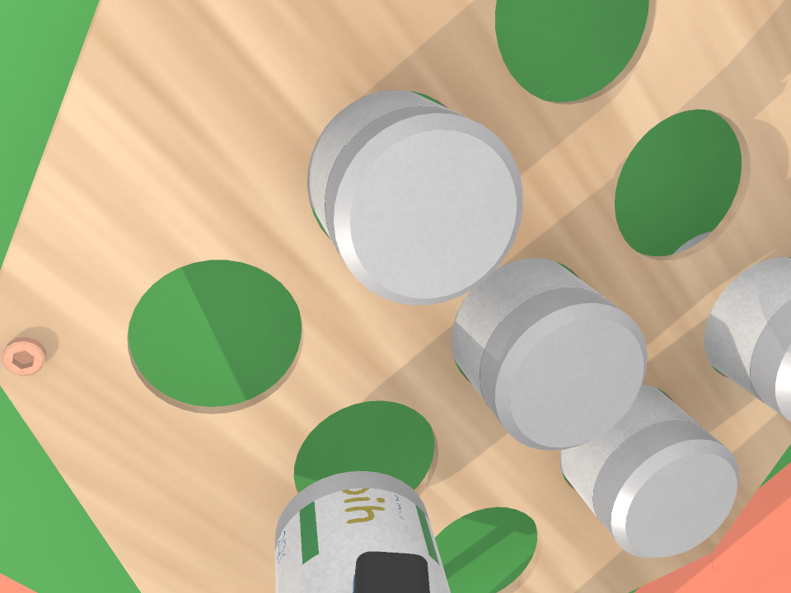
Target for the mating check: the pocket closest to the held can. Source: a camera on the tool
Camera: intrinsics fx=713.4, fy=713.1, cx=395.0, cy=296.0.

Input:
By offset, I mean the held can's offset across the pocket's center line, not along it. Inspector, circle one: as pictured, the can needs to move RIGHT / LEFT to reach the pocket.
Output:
Right
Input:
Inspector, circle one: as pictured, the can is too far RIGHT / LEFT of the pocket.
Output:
Left
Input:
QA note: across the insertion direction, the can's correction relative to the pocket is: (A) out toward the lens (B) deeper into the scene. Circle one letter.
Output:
A
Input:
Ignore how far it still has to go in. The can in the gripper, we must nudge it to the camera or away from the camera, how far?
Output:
To the camera, 4.3 mm.
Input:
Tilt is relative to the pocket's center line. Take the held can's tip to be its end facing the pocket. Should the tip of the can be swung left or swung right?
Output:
It should be swung left.
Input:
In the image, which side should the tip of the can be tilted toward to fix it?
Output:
Left
